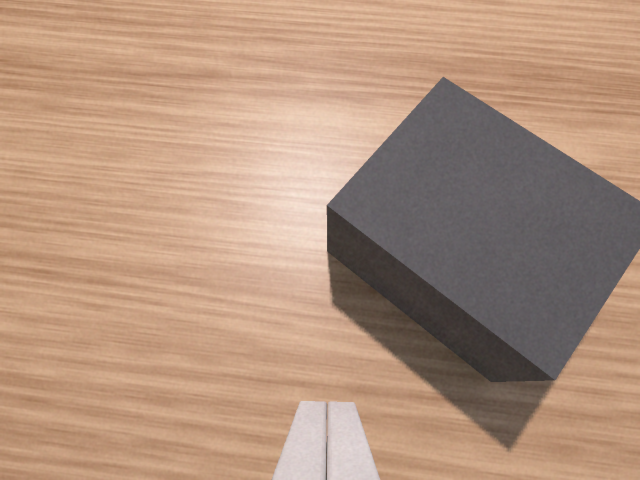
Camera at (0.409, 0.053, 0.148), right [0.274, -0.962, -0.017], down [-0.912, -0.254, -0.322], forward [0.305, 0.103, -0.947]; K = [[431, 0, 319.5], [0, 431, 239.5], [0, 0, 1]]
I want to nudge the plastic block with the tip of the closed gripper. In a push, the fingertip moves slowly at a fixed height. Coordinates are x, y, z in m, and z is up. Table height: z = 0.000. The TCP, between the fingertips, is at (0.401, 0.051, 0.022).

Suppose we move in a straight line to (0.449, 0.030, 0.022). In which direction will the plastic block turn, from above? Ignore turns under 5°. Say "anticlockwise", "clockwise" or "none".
none

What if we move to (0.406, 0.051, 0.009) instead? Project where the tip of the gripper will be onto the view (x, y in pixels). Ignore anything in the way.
(331, 397)

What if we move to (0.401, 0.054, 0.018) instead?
(317, 413)

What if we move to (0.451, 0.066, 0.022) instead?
(324, 235)

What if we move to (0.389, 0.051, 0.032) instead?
(313, 472)

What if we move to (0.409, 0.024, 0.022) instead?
(429, 416)
